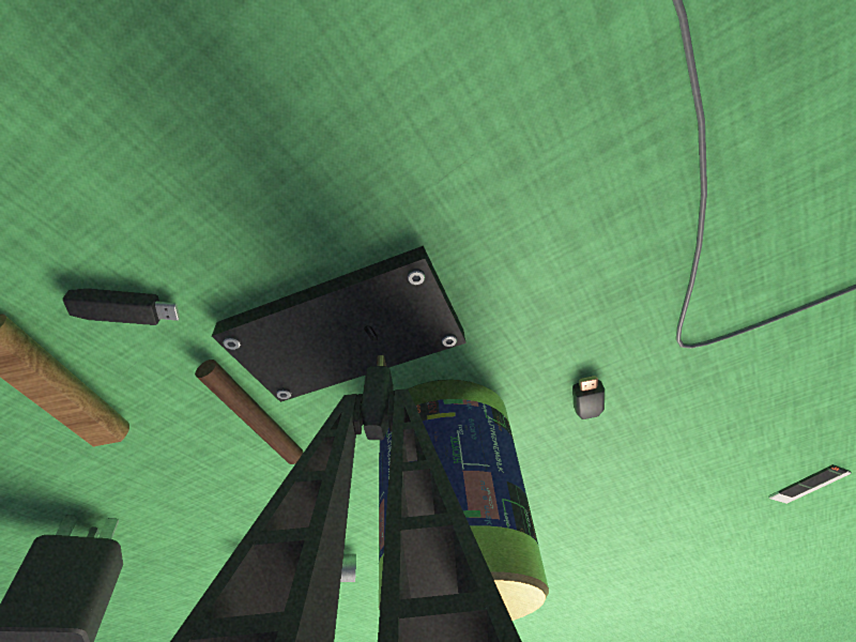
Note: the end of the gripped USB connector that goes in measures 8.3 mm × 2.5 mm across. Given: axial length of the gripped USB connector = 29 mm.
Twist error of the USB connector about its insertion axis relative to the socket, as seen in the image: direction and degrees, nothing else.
clockwise 17.7°

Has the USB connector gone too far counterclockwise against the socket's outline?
No

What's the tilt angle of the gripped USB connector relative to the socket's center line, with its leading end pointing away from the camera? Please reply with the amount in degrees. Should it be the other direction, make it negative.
-4.4

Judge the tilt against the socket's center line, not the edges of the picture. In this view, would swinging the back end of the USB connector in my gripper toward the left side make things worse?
Yes

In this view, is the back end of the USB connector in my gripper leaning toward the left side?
Yes
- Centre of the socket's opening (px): (371, 333)
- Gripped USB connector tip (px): (382, 361)
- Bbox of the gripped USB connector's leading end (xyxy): [377, 354, 386, 368]
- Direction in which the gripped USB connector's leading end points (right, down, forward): [0.02, -0.73, 0.68]
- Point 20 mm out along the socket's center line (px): (370, 372)
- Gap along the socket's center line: 15.3 mm
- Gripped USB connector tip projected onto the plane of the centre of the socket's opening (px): (382, 332)
